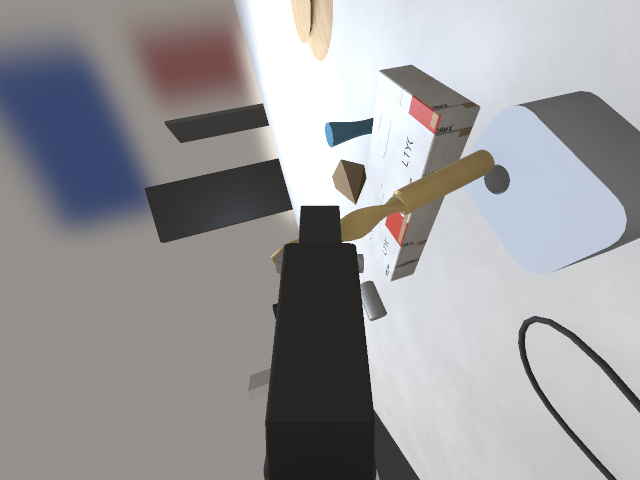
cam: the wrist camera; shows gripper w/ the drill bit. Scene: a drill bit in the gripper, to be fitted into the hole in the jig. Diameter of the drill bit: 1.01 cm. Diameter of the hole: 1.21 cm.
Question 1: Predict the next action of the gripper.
Swing the drill bit's rear end 10.2° toward the top of the picture, pivoting on its leading end. Shift the drill bit 8 mm toward the bottom of the picture and 1 mm toward the viewer. Then push it straight in.
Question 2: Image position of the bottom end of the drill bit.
(485, 161)
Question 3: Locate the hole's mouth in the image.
(496, 179)
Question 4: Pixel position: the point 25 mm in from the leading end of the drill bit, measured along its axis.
(434, 186)
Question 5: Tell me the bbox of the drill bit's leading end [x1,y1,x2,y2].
[476, 151, 494, 170]
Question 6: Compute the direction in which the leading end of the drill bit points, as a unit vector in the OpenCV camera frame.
[0.88, -0.44, 0.17]
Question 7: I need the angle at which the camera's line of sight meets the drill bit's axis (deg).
46.5
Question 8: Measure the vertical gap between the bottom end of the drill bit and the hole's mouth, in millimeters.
2
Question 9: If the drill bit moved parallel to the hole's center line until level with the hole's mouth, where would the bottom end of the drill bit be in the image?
(490, 159)
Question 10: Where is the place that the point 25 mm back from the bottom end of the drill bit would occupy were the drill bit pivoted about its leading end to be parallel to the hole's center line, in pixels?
(431, 175)
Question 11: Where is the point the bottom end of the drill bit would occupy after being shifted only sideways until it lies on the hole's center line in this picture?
(491, 180)
